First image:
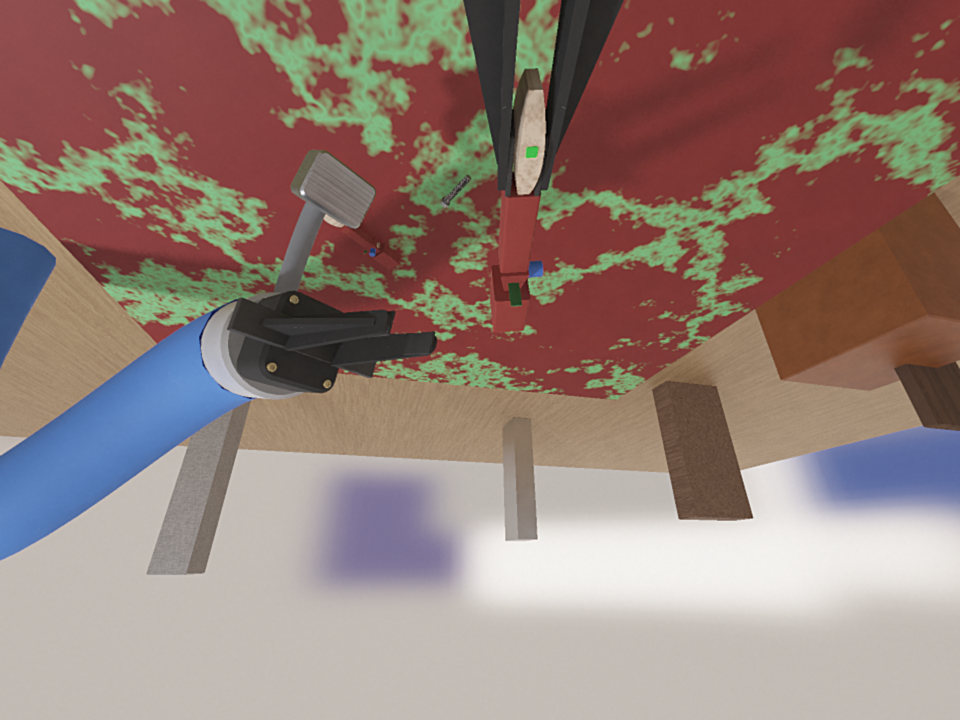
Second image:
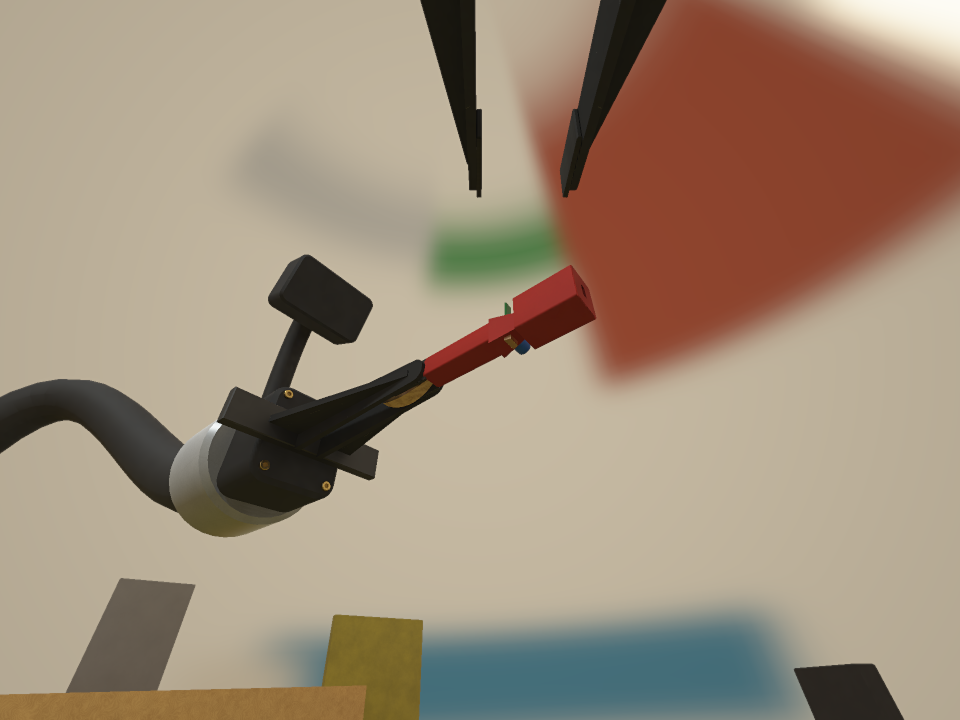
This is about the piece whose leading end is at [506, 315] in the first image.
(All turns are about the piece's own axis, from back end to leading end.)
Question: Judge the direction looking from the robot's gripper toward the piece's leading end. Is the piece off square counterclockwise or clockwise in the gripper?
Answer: Counterclockwise

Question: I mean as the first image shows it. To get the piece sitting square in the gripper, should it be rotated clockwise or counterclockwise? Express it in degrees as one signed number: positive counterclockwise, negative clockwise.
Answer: -4.2

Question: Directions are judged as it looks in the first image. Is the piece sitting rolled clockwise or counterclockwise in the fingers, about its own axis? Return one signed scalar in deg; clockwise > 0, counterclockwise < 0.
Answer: -4.2
